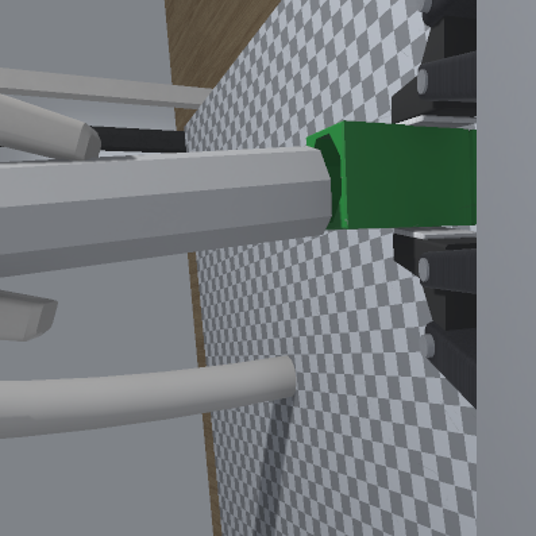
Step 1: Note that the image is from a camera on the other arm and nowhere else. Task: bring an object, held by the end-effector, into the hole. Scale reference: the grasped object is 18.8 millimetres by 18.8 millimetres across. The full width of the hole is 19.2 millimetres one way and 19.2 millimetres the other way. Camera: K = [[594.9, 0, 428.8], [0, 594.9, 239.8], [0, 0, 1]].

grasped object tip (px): (315, 190)
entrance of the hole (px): (324, 179)
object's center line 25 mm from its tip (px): (197, 201)
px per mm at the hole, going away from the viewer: 1.7
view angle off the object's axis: 70 degrees
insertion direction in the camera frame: [0.86, -0.04, 0.51]
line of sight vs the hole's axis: 69 degrees
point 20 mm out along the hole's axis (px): (231, 178)
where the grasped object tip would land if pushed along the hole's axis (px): (320, 190)
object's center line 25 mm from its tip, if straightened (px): (196, 189)
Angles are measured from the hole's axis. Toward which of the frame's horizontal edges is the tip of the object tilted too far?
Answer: Toward the top edge
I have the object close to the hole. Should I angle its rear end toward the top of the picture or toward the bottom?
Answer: Top
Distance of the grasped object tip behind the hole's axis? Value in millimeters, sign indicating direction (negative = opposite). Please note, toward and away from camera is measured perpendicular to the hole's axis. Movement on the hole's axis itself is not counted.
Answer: 2.2
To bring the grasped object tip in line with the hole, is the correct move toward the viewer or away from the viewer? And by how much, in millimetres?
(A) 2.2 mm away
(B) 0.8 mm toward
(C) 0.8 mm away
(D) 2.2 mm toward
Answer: D
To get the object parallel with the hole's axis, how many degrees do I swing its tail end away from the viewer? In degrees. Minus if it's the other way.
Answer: 0
